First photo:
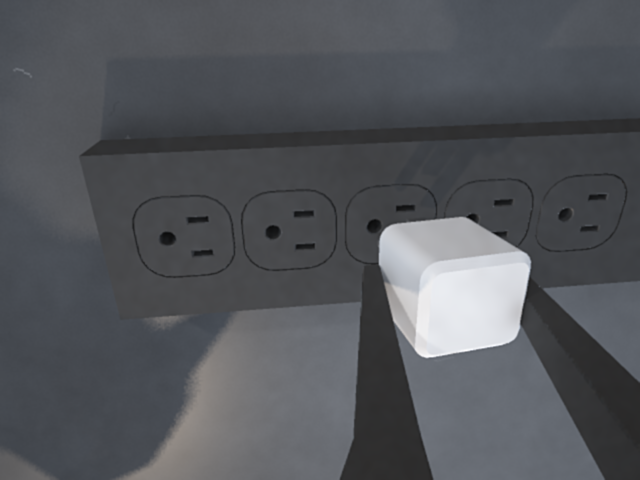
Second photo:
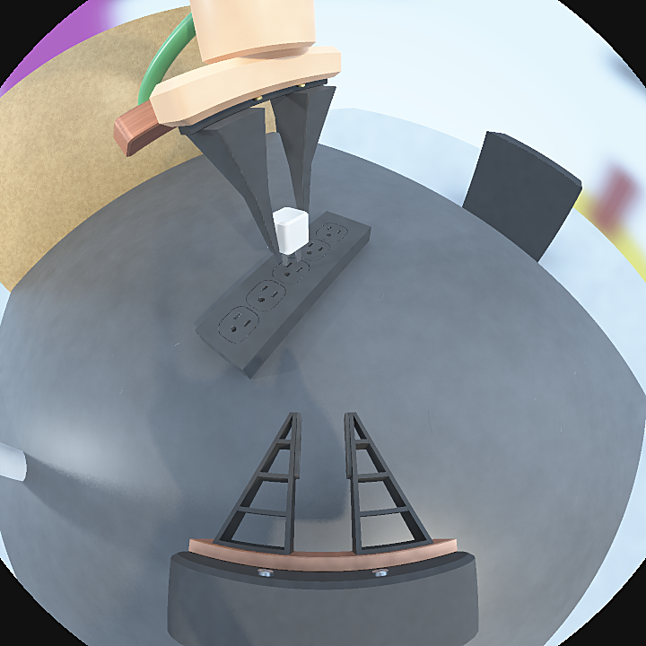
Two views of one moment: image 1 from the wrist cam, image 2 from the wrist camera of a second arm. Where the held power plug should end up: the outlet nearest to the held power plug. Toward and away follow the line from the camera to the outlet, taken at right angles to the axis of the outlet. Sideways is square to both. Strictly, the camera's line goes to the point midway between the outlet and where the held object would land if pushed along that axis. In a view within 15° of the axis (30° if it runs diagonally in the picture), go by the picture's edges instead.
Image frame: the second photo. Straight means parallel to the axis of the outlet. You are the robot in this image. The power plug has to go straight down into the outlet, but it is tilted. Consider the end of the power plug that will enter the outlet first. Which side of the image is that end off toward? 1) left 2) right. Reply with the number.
1
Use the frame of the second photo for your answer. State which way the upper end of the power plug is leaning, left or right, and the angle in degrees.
Right, 3 degrees
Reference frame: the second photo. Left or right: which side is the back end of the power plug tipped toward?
Right
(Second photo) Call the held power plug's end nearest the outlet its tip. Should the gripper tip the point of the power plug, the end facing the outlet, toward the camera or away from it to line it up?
Away from it
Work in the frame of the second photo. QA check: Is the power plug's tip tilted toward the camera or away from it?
The tip is tilted 8° toward the camera.
